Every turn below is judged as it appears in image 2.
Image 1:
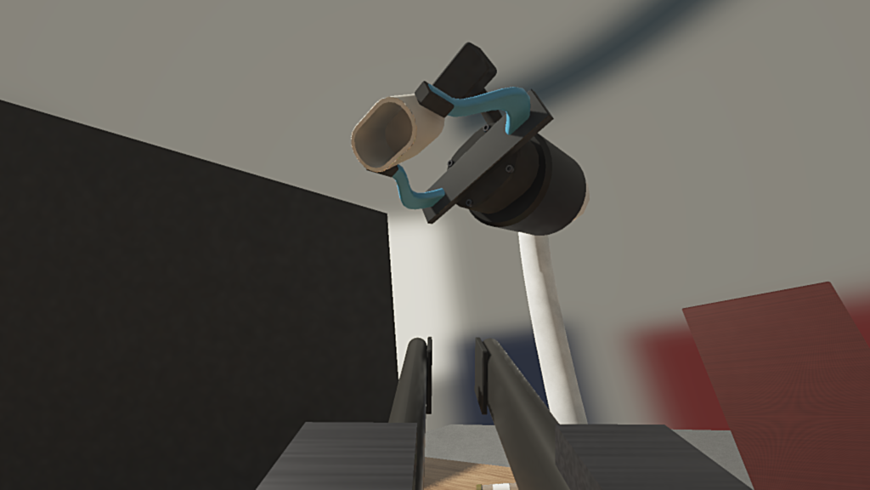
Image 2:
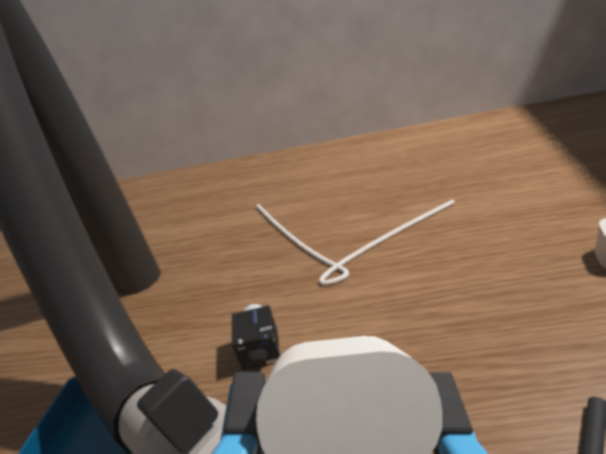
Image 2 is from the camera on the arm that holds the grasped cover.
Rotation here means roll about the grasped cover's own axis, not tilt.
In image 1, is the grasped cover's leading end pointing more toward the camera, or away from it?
toward
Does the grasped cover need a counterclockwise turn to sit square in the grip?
no
